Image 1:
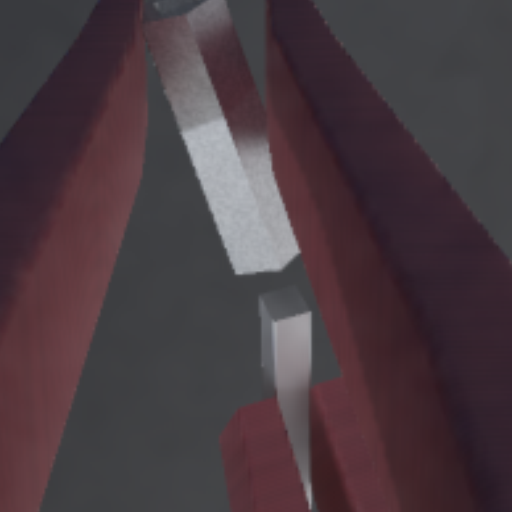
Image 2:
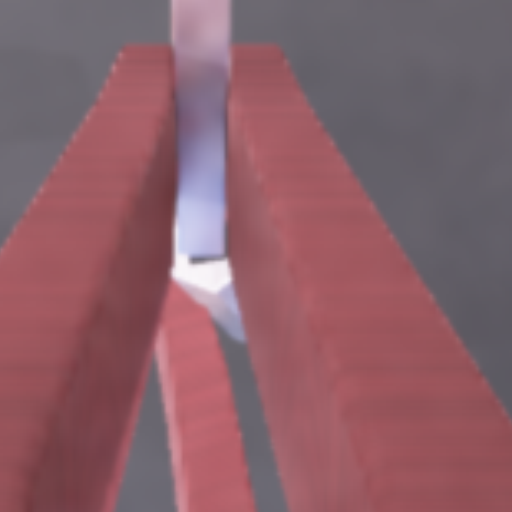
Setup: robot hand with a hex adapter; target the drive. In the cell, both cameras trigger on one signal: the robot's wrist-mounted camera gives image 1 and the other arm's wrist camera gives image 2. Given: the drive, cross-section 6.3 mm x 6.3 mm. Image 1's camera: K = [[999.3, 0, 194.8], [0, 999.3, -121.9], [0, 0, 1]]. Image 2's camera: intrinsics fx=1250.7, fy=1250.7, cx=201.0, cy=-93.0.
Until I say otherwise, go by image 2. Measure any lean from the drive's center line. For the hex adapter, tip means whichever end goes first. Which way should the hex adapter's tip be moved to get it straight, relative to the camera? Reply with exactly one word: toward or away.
away
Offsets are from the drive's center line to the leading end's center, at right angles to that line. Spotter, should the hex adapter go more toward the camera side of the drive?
Yes
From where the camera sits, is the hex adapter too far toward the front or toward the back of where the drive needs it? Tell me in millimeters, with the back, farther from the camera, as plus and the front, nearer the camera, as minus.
+4 mm
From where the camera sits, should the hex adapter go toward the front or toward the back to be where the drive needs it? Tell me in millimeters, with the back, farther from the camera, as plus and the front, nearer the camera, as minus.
-4 mm
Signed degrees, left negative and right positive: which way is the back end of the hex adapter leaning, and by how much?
+14°
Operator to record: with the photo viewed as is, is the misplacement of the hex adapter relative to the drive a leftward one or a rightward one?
Rightward
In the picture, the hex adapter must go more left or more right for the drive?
More left
